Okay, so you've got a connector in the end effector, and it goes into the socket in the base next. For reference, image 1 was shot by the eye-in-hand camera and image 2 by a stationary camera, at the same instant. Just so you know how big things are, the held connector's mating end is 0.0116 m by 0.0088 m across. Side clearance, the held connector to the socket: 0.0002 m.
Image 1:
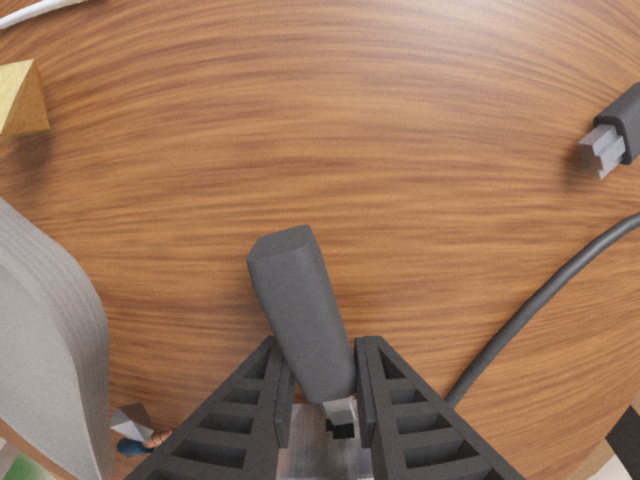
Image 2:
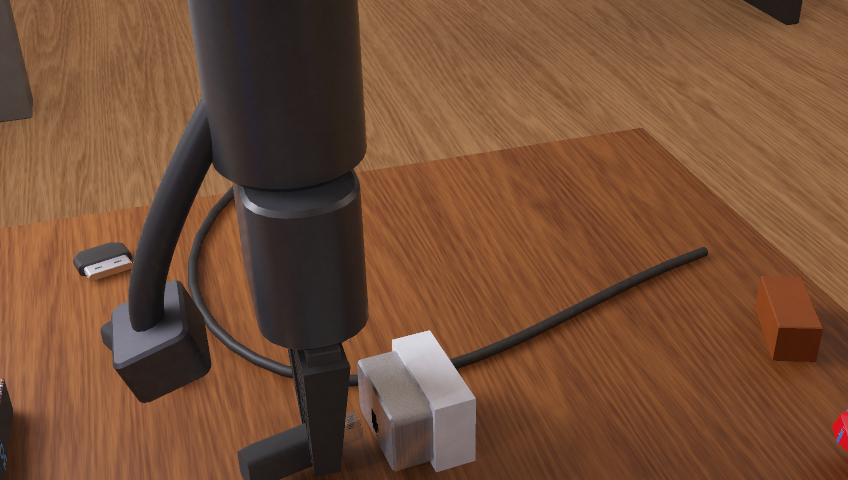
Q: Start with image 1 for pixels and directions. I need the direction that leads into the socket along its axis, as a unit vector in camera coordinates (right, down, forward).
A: [0.11, 0.94, 0.34]
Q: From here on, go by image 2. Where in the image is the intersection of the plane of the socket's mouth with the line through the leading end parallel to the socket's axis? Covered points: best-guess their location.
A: (373, 420)
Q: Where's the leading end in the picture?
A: (357, 424)
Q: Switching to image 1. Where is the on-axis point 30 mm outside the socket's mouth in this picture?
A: (334, 359)
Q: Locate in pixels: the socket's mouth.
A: (342, 424)
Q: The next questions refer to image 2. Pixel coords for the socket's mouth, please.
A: (374, 421)
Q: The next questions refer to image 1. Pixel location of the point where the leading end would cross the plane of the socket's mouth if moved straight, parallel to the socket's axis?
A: (345, 423)
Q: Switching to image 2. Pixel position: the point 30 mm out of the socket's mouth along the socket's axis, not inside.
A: (312, 438)
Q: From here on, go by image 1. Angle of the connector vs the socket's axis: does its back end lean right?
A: No
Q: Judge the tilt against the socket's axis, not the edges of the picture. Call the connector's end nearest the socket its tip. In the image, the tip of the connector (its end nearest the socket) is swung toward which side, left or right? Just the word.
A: right
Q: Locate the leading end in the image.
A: (343, 409)
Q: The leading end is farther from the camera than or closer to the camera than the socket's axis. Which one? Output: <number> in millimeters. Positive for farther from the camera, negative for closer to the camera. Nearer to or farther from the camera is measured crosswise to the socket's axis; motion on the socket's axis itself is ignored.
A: 0.3
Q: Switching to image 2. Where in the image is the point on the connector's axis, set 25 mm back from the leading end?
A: (309, 444)
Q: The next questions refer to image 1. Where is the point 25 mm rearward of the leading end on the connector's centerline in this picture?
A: (321, 353)
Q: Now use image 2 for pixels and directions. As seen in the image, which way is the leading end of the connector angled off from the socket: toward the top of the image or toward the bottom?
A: top
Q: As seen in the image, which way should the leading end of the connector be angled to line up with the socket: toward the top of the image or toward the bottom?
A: bottom
